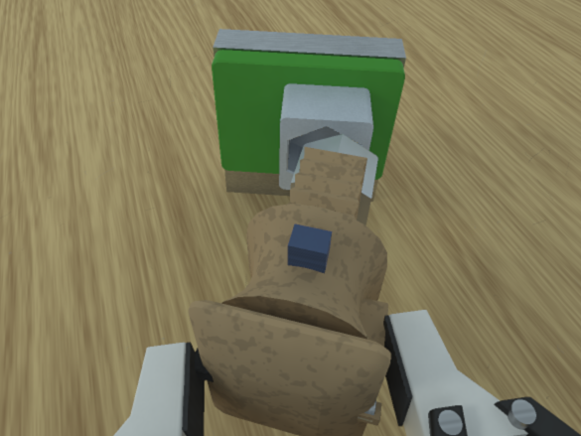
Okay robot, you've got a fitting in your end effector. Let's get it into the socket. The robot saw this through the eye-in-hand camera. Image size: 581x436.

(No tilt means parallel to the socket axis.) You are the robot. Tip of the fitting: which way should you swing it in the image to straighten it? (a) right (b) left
b
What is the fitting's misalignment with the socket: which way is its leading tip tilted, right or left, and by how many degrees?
Right, 10.5 degrees
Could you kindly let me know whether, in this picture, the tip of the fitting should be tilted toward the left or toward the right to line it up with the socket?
The tip should be tilted toward the left.
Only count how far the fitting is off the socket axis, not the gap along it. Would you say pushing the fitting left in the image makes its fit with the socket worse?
No
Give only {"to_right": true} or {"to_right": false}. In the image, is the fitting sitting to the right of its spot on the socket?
{"to_right": true}
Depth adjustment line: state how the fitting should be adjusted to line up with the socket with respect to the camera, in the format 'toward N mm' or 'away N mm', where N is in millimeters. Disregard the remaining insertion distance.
away 6.7 mm
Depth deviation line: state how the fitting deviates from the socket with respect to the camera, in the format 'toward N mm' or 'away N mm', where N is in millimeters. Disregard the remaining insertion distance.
toward 6.7 mm
